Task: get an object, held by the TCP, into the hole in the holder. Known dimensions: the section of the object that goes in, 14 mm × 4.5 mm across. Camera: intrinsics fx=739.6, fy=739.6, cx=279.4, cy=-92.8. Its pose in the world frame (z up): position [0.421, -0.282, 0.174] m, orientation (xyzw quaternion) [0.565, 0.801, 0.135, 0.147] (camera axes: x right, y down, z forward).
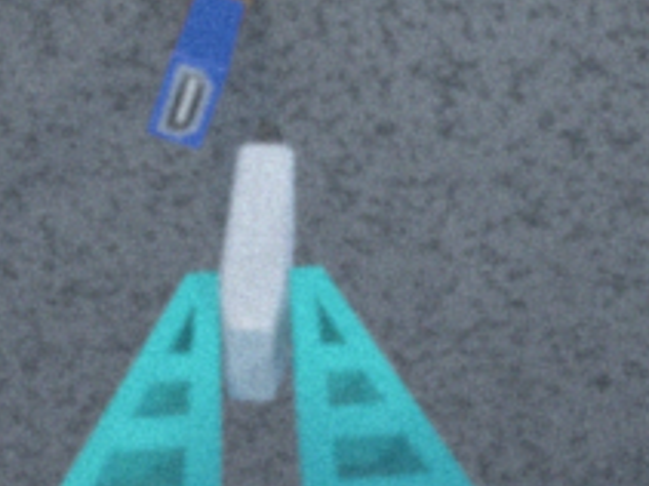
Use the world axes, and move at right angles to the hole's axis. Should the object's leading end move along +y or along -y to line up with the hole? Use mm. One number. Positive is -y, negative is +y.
16.7
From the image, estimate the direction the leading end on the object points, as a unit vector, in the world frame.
[0.01, -0.02, -1.00]
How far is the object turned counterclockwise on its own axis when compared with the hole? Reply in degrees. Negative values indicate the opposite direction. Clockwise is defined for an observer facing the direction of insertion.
19
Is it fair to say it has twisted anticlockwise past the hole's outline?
Yes
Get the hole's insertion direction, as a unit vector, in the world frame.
[0.00, 0.00, -1.00]
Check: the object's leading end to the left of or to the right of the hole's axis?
Right
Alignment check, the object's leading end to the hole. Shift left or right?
Left
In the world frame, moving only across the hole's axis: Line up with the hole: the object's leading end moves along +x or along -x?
+x
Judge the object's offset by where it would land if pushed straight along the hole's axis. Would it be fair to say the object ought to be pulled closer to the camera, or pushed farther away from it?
pushed
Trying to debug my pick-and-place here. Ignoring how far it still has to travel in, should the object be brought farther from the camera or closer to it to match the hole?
Farther
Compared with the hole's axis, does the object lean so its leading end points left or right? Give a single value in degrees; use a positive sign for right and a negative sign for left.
-1
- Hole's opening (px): [186, 103]
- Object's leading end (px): [270, 152]
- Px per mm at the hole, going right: 5.1
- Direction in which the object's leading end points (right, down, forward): [0.06, -0.39, 0.92]
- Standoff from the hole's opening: 14.3 mm
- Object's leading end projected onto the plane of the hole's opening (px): [277, 102]
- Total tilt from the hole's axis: 1 degree
